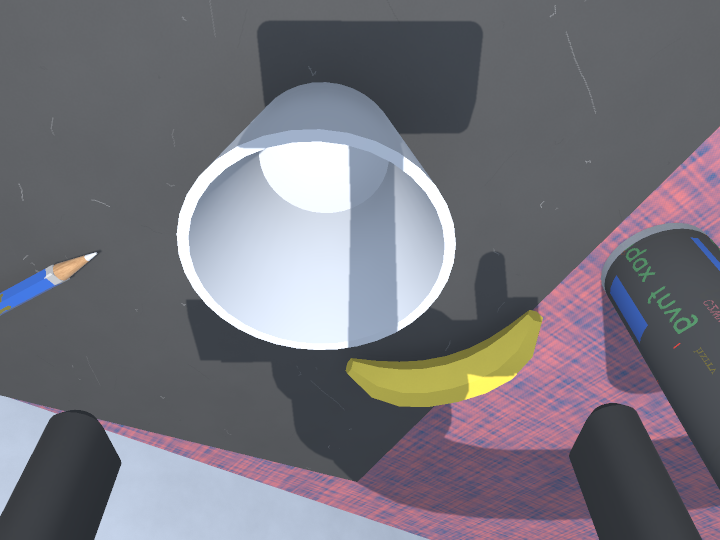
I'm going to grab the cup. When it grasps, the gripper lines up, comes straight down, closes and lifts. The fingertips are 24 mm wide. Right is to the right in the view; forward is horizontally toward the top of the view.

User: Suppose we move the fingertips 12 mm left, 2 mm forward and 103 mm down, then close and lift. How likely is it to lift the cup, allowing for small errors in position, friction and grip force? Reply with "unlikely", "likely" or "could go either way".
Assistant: likely
